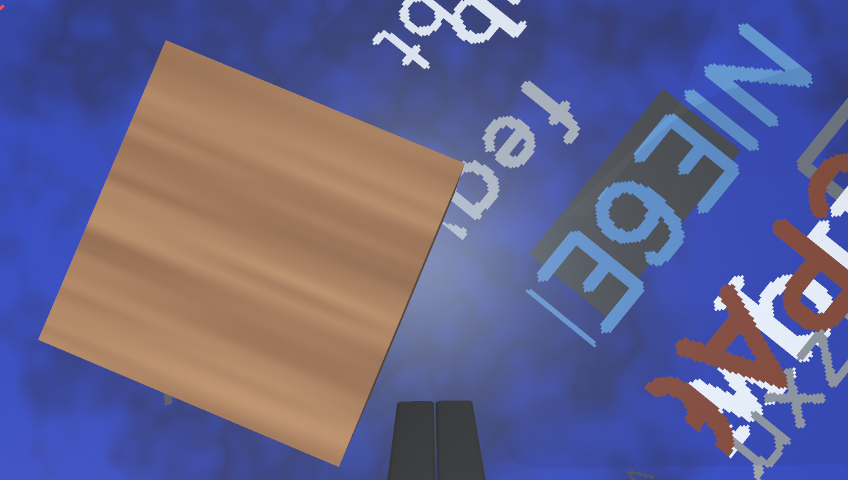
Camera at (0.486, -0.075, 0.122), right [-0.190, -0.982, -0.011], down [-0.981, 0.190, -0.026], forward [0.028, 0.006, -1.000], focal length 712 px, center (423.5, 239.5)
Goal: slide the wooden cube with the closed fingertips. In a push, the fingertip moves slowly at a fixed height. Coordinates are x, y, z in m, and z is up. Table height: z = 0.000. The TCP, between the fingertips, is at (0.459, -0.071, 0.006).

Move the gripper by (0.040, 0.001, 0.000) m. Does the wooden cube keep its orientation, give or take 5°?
No

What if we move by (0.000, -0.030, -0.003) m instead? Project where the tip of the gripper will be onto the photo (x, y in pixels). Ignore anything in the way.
(610, 390)
